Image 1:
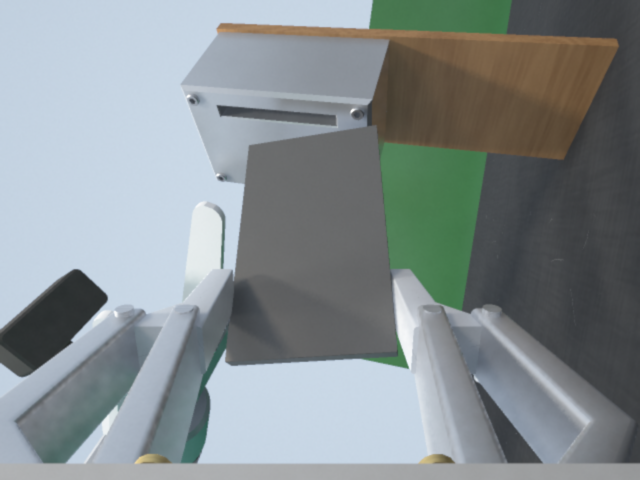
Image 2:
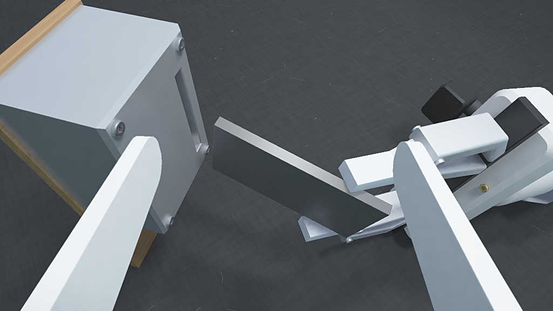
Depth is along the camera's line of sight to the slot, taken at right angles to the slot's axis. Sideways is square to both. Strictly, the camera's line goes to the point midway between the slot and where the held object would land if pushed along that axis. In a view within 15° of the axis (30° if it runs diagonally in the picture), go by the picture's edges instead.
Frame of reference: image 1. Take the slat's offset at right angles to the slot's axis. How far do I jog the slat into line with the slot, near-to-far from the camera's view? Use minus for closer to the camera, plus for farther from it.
+7 mm

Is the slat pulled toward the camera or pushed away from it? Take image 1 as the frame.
pulled

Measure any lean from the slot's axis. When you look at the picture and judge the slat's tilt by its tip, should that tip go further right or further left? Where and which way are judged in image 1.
The tip should go further right.

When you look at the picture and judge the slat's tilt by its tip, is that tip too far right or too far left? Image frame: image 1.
The tip is too far left.

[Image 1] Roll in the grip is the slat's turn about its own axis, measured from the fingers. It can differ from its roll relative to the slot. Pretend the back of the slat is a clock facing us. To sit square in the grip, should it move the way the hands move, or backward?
It should move the way the hands move, 12.4°.

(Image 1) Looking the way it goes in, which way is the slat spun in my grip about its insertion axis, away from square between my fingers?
Counterclockwise

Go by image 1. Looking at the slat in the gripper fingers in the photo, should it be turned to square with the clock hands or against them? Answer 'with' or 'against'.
with

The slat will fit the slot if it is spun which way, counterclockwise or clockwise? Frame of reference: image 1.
clockwise

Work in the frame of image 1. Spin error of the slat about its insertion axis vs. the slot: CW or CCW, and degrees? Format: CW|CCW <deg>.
CCW 6.7

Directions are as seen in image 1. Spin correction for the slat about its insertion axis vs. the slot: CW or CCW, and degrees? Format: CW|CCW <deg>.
CW 6.7

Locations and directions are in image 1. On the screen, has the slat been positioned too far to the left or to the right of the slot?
It has been positioned too far to the right.

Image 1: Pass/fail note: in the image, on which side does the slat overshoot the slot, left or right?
Right
